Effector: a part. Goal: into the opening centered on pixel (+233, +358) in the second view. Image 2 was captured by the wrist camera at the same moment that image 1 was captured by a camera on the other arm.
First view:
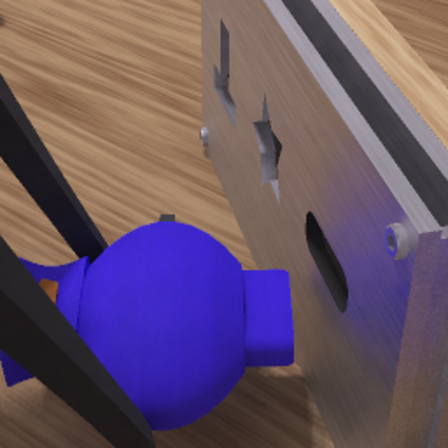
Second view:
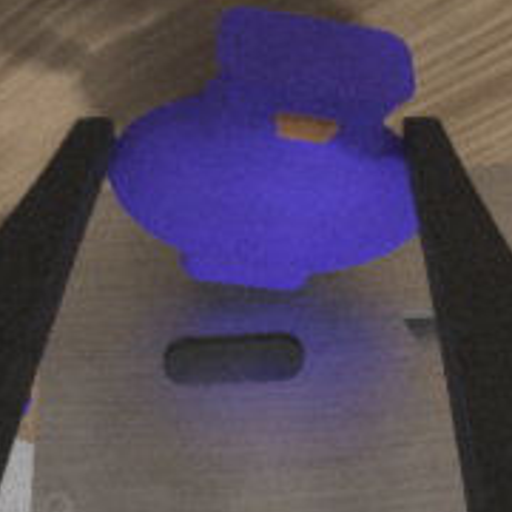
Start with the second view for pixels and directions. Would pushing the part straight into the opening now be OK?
No. Swing the part's tail end 13 deg to the left, pivoting on its tip. Twist it 4 deg anticlockwise, as seen from its tail end. Move the part 4 mm to the left and 16 mm toward the viewer. Then push it straight in.
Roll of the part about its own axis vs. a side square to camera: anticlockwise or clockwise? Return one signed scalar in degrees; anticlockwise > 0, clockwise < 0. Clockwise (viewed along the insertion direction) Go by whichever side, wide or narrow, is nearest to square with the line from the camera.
14
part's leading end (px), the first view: [290, 316]
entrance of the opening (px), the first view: [325, 260]
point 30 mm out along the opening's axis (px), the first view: [180, 283]
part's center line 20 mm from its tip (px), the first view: [197, 317]
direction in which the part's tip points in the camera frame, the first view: [1.00, -0.01, 0.04]
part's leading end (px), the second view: [243, 267]
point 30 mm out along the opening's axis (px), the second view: [221, 282]
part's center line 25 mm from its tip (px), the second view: [269, 192]
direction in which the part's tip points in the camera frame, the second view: [-0.20, 0.69, 0.69]
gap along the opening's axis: 6 mm
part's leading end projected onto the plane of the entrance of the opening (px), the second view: [245, 282]
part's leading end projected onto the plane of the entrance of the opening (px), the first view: [316, 312]
